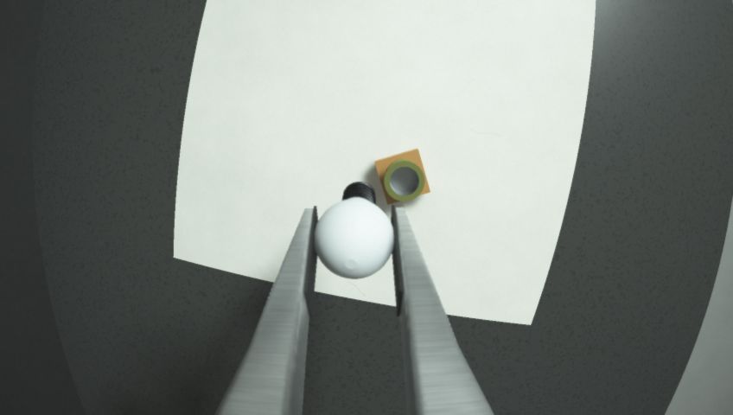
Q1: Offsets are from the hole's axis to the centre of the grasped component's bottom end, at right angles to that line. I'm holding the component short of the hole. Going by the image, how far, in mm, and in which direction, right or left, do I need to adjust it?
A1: 17.1 mm, right
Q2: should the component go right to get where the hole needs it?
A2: yes
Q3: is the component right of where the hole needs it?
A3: no
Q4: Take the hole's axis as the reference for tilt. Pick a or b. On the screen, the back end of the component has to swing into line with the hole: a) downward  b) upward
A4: b
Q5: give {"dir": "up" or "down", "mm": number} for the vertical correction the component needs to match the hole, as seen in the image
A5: {"dir": "up", "mm": 1.8}
